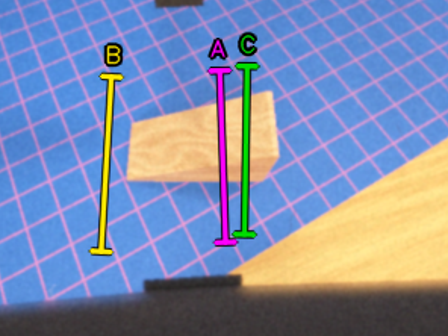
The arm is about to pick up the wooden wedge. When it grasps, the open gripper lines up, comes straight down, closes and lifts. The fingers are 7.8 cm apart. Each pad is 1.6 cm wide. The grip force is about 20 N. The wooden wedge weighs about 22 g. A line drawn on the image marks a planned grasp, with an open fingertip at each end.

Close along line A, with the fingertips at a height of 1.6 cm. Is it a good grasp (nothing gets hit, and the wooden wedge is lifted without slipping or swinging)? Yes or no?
Yes
